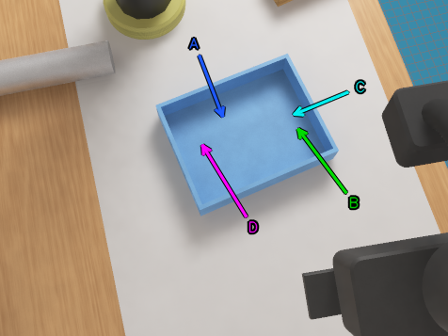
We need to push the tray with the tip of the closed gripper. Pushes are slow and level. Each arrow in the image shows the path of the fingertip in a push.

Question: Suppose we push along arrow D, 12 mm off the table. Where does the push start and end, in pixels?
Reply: From (246, 216) to (202, 145)

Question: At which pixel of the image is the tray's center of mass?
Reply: (245, 134)

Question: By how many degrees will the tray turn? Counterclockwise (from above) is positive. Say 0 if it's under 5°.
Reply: -35
